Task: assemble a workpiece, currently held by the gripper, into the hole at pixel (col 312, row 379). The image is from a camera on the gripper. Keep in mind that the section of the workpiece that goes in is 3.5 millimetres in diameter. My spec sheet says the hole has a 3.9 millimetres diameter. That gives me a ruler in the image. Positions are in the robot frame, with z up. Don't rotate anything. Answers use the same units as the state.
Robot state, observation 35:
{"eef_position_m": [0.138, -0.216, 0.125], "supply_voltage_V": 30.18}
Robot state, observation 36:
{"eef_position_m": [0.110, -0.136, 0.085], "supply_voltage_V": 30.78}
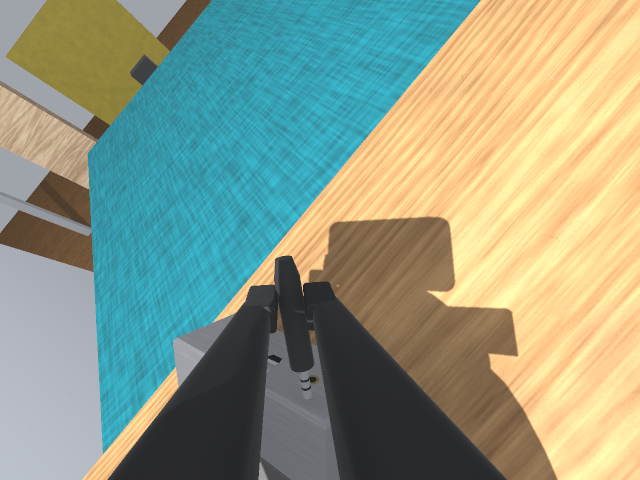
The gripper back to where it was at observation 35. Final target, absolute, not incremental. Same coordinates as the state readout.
[0.138, -0.216, 0.125]

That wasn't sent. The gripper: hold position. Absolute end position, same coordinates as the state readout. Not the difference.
[0.110, -0.136, 0.085]

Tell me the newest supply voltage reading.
30.78 V
